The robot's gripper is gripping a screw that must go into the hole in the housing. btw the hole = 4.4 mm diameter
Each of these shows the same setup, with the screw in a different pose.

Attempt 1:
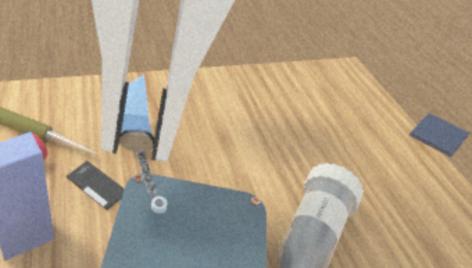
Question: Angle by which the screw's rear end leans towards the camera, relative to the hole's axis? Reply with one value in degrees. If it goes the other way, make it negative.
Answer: -1
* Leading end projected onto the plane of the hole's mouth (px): (152, 202)

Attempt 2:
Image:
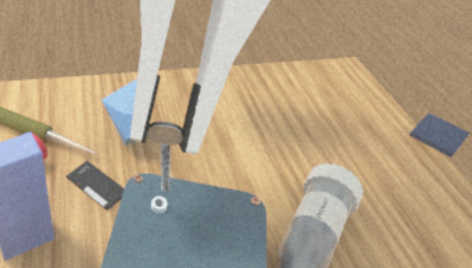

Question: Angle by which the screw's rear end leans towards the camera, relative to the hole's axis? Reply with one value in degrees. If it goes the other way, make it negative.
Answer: 0

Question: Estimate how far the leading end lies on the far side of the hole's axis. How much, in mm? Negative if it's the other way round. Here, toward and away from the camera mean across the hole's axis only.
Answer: -0.8
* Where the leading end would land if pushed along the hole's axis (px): (164, 204)

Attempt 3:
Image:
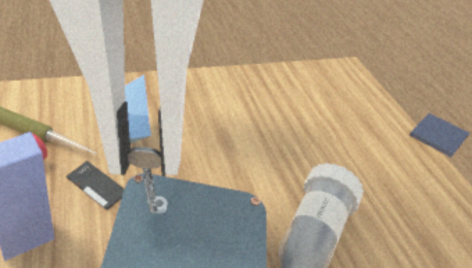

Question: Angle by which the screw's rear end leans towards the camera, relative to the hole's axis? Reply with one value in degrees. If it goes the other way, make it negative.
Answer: 0

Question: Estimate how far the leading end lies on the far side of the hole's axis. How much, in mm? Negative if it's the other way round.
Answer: -5.9
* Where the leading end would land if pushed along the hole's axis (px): (153, 212)

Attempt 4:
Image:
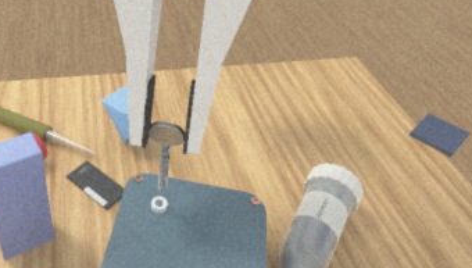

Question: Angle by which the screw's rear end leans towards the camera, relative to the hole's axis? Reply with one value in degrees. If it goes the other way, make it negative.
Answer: 0

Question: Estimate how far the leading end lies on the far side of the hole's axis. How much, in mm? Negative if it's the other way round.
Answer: 0.0
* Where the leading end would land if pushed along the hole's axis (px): (161, 203)

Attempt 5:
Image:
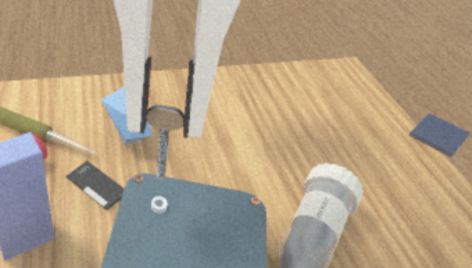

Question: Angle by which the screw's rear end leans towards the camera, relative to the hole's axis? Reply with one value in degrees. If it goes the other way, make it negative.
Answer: 0

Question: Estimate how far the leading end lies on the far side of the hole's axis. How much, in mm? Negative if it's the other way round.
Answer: -3.4
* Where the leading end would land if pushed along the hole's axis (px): (158, 208)

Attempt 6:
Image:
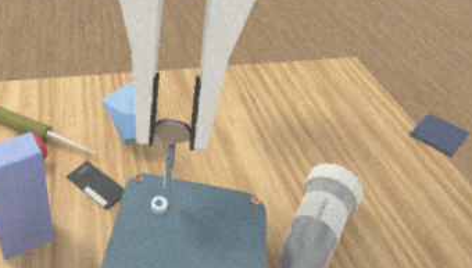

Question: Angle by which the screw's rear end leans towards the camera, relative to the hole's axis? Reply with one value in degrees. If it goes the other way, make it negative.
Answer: 0

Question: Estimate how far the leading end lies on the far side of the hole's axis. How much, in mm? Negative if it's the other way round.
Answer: 0.8
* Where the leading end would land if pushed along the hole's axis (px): (166, 202)

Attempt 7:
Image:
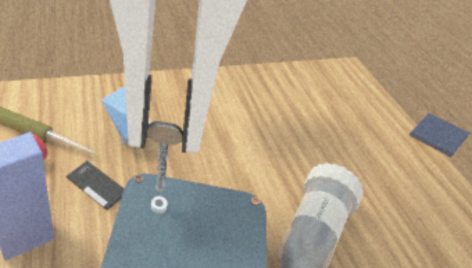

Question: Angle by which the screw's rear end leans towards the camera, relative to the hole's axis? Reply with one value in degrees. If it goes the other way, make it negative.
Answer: 0

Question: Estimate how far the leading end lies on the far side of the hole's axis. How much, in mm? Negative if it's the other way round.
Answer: 0.0
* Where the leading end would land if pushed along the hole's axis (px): (159, 202)

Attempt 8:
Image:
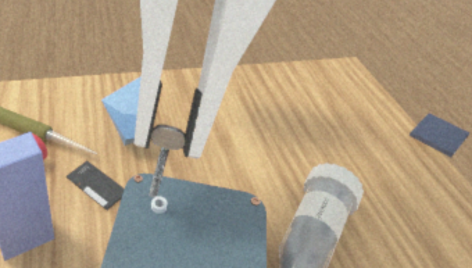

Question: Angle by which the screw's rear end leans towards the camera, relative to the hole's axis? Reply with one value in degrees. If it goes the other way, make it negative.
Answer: -7

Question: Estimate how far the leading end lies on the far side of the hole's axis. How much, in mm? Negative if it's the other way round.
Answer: 0.0
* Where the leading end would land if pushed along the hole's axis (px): (152, 202)
